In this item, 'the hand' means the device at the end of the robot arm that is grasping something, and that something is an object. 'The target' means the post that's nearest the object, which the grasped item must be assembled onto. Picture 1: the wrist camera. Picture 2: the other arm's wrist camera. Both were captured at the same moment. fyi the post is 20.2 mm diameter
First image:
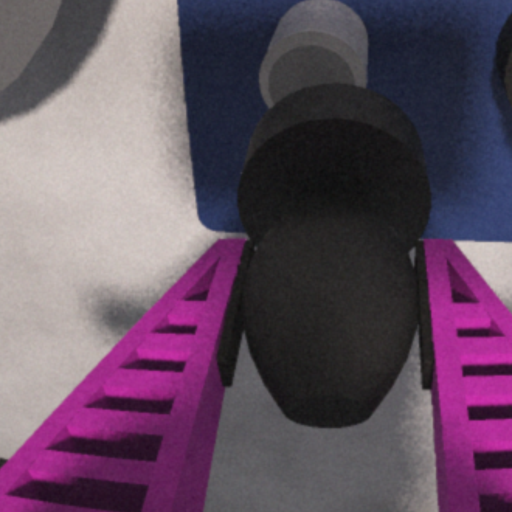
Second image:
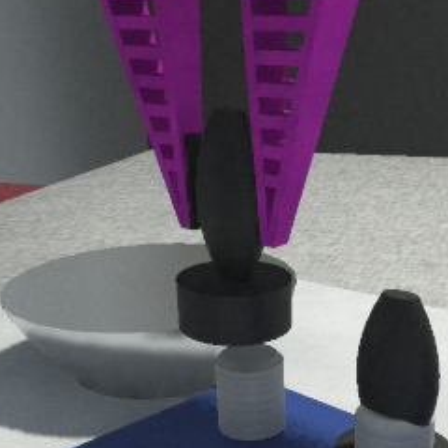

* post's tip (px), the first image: x=311, y=86
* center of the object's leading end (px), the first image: x=335, y=163
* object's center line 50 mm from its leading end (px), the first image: x=328, y=381
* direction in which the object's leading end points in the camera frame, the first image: [-0.03, -0.53, 0.85]
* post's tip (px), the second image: x=248, y=352
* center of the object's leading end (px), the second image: x=235, y=324
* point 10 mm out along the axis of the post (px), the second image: x=247, y=320
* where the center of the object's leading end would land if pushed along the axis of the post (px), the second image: x=238, y=366
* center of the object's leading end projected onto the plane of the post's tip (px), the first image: x=339, y=131
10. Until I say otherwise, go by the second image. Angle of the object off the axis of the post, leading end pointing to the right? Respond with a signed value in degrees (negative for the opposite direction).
-1.4
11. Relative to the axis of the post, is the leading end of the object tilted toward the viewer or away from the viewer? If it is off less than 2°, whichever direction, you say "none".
none
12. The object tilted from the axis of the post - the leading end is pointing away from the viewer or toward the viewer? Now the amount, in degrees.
away, 1.3°
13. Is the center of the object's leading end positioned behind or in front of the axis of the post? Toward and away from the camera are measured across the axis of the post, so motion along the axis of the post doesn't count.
in front
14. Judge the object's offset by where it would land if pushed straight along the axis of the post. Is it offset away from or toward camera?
Toward
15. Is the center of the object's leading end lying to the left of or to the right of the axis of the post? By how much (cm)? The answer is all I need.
left, 0.3 cm
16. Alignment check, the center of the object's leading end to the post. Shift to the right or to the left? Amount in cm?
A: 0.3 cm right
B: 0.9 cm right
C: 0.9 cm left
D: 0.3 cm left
A
